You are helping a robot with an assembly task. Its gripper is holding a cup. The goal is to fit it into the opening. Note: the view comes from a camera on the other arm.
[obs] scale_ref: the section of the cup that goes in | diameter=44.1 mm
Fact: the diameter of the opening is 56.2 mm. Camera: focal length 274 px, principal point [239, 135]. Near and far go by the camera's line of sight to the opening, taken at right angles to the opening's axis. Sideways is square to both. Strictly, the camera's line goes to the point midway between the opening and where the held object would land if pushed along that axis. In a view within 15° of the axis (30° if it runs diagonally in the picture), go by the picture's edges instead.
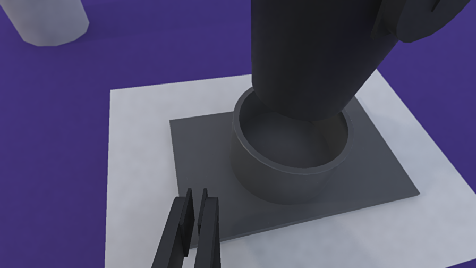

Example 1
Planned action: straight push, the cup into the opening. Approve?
Yes. It's lined up and straight, so guide it straight in.
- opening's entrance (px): [293, 120]
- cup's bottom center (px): [300, 82]
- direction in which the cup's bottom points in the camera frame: [-0.08, 0.59, 0.80]
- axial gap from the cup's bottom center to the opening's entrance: 23.1 mm
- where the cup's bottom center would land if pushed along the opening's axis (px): [288, 116]
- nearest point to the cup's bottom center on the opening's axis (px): [305, 87]
